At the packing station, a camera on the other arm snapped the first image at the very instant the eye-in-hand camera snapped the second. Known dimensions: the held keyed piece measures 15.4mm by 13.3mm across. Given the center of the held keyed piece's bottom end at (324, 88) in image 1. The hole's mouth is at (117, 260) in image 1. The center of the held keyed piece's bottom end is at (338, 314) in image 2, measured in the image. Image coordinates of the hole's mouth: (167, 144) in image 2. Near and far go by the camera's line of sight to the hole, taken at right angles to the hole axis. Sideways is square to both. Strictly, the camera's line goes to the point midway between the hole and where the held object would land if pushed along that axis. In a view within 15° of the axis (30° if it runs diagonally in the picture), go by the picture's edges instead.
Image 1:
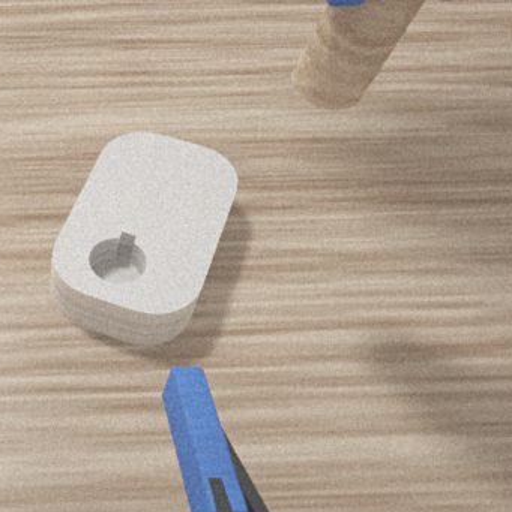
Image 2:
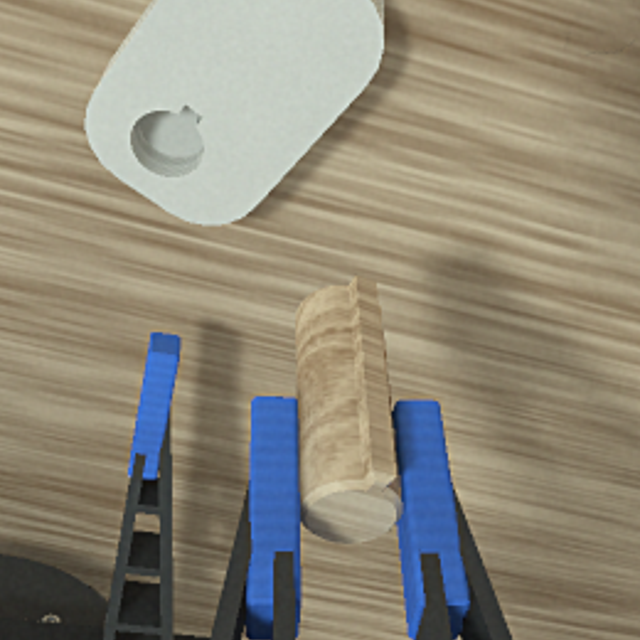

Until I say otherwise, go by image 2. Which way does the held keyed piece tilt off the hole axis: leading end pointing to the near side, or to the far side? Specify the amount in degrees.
2 degrees to the near side
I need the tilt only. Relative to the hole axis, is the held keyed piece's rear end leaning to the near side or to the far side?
far side
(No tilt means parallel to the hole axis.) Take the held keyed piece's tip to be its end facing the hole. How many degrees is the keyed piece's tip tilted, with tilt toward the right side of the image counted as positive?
-6°
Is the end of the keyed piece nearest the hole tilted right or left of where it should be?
left
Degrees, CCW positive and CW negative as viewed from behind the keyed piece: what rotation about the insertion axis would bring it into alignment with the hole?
-12°
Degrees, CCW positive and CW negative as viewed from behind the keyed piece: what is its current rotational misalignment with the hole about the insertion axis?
12°
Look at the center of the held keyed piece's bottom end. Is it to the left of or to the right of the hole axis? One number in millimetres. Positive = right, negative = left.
+33.8
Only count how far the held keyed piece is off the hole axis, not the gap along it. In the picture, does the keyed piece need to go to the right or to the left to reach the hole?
It needs to go to the left.
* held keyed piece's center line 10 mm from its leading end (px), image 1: (352, 41)
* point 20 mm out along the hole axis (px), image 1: (129, 200)
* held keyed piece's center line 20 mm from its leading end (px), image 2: (344, 410)
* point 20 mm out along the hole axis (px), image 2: (146, 203)
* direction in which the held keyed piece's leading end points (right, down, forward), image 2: [-0.05, -0.73, 0.68]
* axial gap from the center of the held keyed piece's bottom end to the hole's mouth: 43.3 mm
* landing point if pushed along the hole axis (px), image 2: (349, 170)
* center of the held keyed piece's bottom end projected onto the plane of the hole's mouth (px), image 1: (256, 241)
